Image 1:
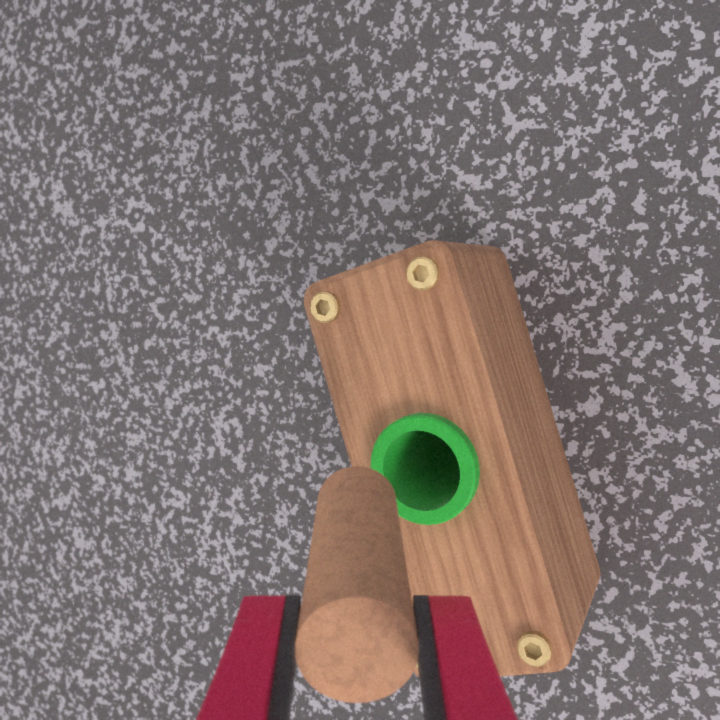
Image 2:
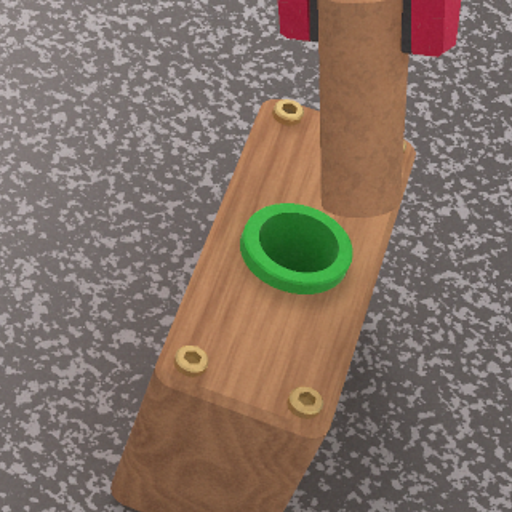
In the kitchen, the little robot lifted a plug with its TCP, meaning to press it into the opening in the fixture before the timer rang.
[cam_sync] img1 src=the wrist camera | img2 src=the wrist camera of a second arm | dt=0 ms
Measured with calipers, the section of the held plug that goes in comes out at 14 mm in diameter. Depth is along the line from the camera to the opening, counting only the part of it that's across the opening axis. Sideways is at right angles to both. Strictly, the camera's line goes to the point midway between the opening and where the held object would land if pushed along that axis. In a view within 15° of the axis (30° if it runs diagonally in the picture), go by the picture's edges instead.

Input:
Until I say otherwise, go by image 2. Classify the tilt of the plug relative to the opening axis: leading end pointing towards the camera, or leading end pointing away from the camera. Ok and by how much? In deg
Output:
16° towards
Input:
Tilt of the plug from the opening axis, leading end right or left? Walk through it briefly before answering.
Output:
Leading end at [360, 201]
30 mm back along its center line: [363, 38]
If it were straight, that would be at [421, 75]
The difference has a component of 68.4 px left
At about 6.23 px/mm, that's 68.4 / 6.23 = 11.0 mm
Its tail end leans asin(11.0 / 30) = 22° that way, so its leading end points right
Answer: right
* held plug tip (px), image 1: [356, 502]
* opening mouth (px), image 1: [420, 470]
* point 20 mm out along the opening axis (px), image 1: [376, 501]
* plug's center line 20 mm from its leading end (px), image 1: [356, 566]
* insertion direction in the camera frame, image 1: [0.42, -0.11, 0.90]
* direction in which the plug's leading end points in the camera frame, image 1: [0.00, -0.28, 0.96]
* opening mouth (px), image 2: [298, 242]
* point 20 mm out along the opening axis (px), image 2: [332, 166]
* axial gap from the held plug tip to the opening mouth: 13.6 mm
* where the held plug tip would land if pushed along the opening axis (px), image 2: [336, 252]
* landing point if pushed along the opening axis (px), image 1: [388, 481]
